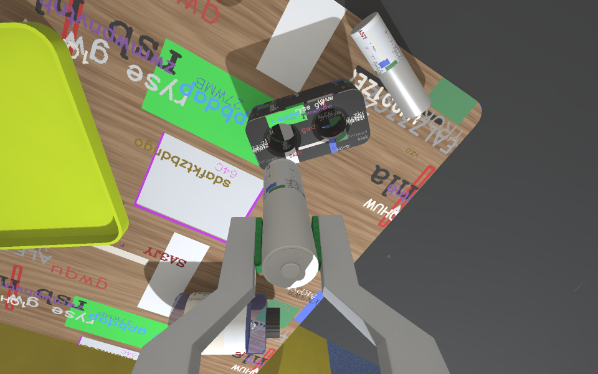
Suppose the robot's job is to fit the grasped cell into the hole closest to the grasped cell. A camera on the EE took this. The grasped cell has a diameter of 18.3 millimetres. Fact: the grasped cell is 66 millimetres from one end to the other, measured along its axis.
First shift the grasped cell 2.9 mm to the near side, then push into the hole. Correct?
Not yet. Tilt the grasped cell's tail end 3 deg left, pivoting on its tip. Then make that move, and push it straight in.
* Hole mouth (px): (282, 139)
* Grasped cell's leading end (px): (282, 174)
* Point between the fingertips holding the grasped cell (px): (287, 222)
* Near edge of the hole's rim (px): (282, 124)
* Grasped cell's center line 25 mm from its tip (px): (284, 201)
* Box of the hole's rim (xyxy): [266, 124, 297, 154]
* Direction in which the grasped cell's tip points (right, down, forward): [-0.07, -0.49, 0.87]
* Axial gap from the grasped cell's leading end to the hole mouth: 40.4 mm
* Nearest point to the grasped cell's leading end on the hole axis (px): (282, 169)
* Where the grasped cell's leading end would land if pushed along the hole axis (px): (282, 144)
